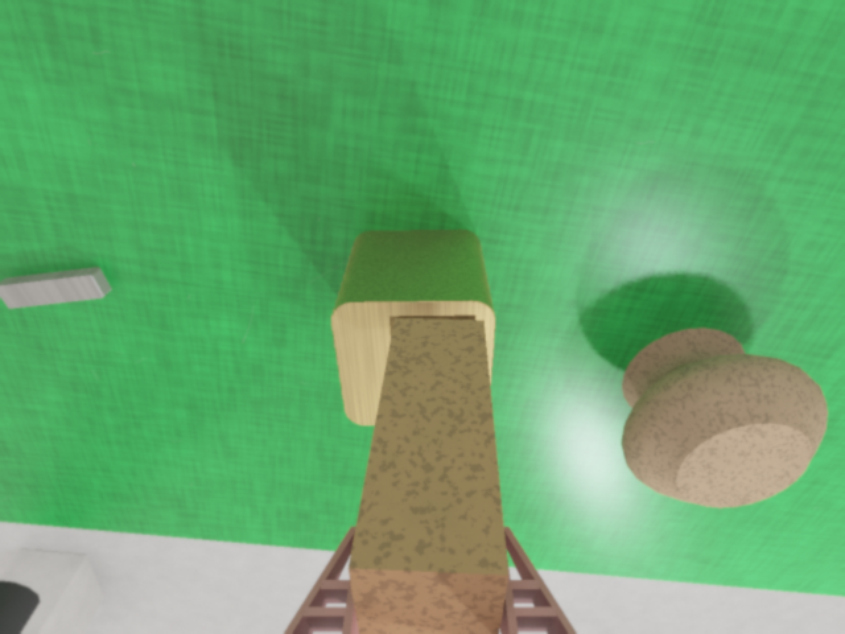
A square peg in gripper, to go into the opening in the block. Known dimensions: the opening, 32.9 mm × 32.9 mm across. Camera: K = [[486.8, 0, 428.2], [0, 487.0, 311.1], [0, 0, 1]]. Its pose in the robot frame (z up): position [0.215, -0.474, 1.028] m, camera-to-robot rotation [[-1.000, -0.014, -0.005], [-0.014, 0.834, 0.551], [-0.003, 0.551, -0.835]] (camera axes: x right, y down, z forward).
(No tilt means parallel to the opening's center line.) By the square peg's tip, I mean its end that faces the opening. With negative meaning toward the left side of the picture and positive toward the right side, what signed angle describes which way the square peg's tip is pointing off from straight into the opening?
+2°
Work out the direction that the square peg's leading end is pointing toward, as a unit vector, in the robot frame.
[-0.04, 0.01, -1.00]
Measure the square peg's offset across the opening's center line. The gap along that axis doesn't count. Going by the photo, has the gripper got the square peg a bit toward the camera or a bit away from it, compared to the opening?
A bit toward the camera, 14 mm.
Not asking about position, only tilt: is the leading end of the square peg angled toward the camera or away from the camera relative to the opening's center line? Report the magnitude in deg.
1° away
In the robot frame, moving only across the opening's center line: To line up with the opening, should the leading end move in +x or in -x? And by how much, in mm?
2 mm +x
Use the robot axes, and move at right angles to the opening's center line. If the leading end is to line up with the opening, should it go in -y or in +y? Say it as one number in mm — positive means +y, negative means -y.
14
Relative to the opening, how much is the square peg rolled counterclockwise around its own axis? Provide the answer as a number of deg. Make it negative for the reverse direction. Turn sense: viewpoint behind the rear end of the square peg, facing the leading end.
-1
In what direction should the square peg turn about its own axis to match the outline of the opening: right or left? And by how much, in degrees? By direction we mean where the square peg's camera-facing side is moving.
1° left
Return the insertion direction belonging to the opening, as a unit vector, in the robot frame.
[0.00, 0.00, -1.00]
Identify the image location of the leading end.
(438, 354)
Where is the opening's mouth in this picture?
(432, 349)
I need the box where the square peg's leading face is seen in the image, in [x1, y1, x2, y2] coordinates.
[394, 317, 484, 388]
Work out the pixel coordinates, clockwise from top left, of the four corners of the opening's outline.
(389, 316), (475, 315), (472, 380), (393, 381)
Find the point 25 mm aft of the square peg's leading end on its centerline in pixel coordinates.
(436, 405)
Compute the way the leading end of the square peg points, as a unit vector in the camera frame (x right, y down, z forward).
[0.04, -0.54, 0.84]
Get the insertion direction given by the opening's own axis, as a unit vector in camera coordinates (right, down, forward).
[0.00, -0.55, 0.83]
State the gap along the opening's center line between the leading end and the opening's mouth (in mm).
20
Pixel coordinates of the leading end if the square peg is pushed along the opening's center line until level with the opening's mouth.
(438, 321)
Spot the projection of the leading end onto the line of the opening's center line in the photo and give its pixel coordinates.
(433, 384)
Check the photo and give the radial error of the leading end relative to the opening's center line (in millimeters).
14
